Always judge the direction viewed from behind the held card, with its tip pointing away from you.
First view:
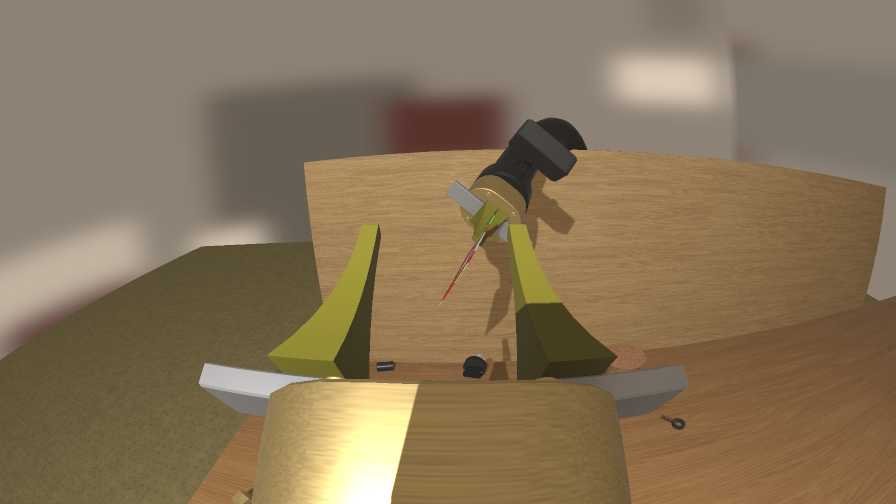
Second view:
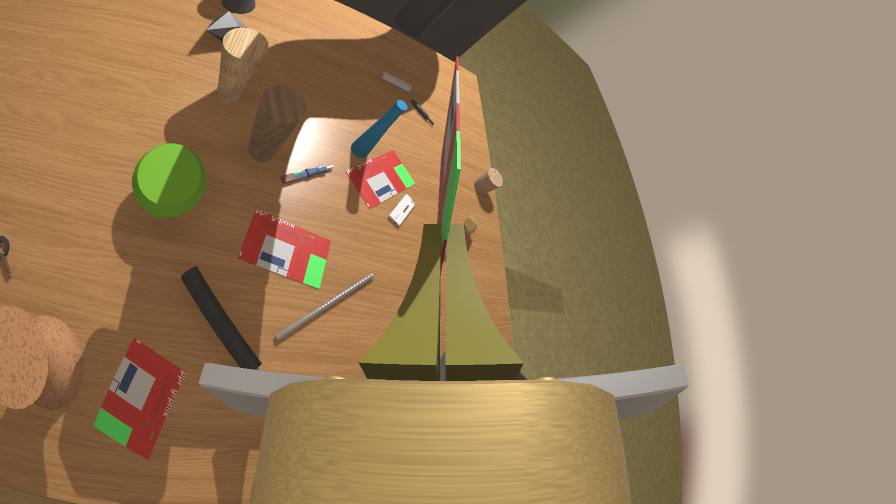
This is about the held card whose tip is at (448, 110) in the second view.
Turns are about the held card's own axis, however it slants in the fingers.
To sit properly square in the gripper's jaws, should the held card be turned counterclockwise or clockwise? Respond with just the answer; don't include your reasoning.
Counterclockwise
